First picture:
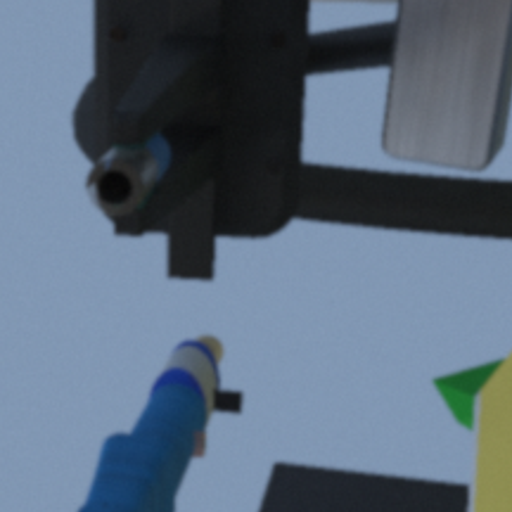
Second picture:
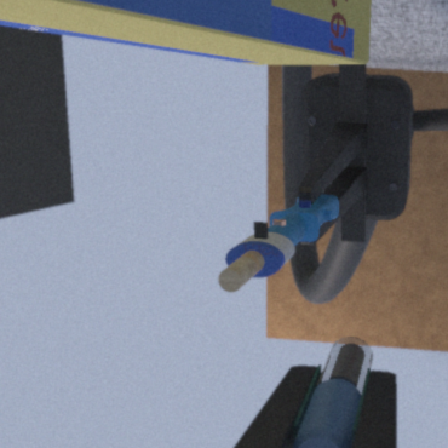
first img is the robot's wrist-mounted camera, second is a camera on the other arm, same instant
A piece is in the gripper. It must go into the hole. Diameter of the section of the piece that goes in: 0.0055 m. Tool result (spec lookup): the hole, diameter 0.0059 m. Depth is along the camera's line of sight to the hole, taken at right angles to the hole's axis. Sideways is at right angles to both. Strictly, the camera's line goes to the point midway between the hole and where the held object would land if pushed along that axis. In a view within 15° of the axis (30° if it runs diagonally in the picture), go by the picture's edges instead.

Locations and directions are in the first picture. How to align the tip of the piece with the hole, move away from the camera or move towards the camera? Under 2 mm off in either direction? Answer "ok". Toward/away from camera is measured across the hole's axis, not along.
towards
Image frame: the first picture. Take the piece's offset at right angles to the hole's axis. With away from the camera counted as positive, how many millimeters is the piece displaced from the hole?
17.8 mm
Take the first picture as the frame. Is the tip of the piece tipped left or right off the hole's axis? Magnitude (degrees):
4° right
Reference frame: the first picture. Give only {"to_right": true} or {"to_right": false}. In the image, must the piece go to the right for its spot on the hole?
{"to_right": false}
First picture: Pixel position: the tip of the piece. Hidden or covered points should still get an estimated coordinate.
(208, 349)
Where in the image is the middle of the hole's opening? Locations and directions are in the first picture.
(114, 187)
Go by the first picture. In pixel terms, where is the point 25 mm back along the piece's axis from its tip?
(177, 412)
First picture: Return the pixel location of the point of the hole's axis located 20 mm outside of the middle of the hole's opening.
(86, 217)
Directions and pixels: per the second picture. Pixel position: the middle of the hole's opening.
(351, 354)
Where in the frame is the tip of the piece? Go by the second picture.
(229, 281)
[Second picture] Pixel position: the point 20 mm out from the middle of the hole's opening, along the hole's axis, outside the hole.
(365, 312)
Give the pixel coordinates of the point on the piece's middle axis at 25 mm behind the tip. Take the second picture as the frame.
(268, 248)
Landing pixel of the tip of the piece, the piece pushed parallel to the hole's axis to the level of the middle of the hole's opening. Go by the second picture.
(229, 281)
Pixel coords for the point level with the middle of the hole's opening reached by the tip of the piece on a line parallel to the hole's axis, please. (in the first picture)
(208, 348)
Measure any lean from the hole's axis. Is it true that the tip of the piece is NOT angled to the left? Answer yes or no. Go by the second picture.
no
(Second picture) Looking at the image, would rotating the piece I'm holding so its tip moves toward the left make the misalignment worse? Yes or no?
Yes
